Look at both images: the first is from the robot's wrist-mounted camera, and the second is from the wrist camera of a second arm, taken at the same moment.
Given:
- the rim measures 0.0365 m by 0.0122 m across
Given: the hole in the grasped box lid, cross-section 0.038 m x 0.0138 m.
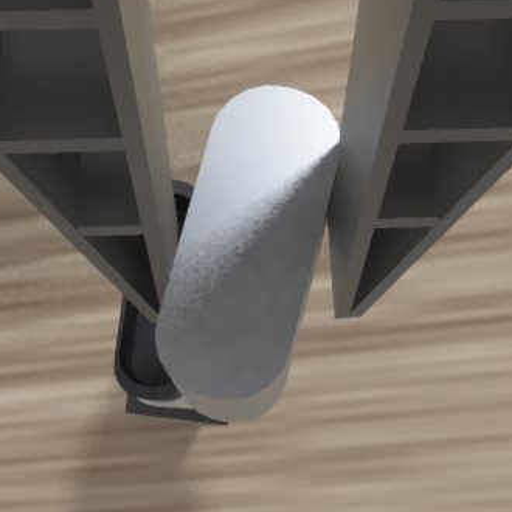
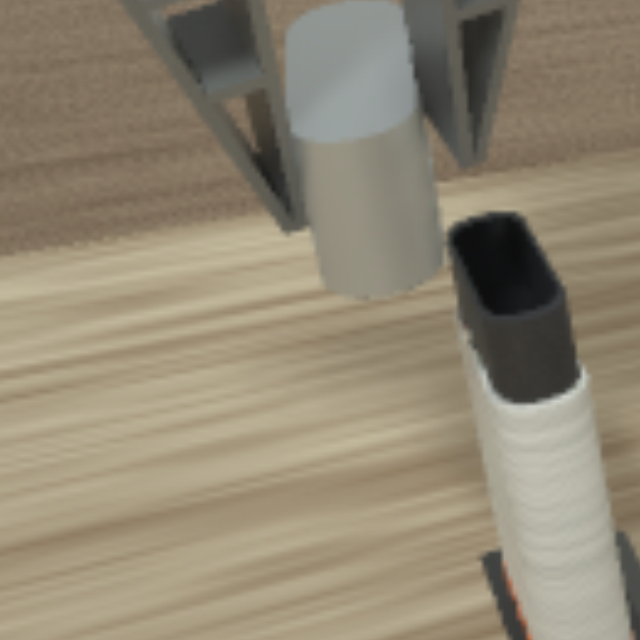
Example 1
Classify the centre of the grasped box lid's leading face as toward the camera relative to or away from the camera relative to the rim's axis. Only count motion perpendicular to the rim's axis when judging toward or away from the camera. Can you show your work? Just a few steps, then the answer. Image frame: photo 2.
Leading end at [379, 215], rim at [503, 263]
Gap along the axis ≈ 12.0 mm
Pushed straight on, it lands at [395, 291]
Its miss has a component of 5.6 px toward the camera
Scale that way ≈ 3.15 px/mm
Offset = 5.6 / 3.15 = 1.8 mm
Answer: Toward

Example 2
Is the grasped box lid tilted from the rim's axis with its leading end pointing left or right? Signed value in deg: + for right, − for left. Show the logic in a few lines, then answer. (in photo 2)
Leading end at [379, 215]
20 mm back along its center line: [353, 89]
If it were straight, that would be at [351, 82]
The difference has a component of 1.4 px right
At about 7.57 px/mm, that's 1.4 / 7.57 = 0.2 mm
Its tail end leans asin(0.2 / 20) = 1° that way, so its leading end points left
Answer: -1

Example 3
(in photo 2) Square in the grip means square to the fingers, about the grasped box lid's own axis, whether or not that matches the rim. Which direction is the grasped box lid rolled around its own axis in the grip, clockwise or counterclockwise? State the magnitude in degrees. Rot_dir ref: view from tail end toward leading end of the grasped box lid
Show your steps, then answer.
Across its leading end, its midline runs from [319, 226] to [439, 204]
Square in the fingers, that would run from [322, 234] to [435, 196]
So it's rolled about 16° clockwise
Answer: Clockwise, 16°

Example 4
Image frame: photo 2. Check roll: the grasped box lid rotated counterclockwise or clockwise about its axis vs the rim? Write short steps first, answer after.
Across its leading end, its midline runs from [319, 226] to [439, 204]
Matched to the rim, that would run from [320, 230] to [438, 200]
So it's rolled about 7° clockwise
Answer: Clockwise

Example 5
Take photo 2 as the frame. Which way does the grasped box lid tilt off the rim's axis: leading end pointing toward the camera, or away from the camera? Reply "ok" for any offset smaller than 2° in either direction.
Away

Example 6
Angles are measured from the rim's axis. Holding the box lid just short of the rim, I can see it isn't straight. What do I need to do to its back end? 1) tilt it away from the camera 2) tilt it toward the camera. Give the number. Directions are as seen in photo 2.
1

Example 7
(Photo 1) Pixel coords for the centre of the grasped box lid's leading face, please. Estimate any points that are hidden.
[253, 288]

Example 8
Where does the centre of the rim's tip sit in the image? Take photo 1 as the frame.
[160, 289]

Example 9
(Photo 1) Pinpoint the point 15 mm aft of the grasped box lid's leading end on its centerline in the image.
[251, 258]

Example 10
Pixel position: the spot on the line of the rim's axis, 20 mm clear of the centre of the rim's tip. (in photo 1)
[140, 269]

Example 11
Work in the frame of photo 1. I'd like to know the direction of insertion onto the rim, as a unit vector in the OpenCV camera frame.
[0.04, 0.05, 1.00]

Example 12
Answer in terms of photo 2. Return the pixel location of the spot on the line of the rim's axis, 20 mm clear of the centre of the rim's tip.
[479, 136]

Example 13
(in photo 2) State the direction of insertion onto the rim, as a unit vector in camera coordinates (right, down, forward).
[0.13, 0.93, 0.35]

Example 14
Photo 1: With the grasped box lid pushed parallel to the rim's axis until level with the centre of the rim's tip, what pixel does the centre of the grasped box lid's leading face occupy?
[255, 299]

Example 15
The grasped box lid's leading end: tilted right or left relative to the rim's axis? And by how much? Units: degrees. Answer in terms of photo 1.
Left, 1°

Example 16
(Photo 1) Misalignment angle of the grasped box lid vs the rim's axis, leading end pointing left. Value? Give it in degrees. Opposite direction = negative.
1

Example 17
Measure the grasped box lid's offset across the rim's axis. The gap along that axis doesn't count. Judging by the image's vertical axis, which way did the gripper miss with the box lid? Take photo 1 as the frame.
Down

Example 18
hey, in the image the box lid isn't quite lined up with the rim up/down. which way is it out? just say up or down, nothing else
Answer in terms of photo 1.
down
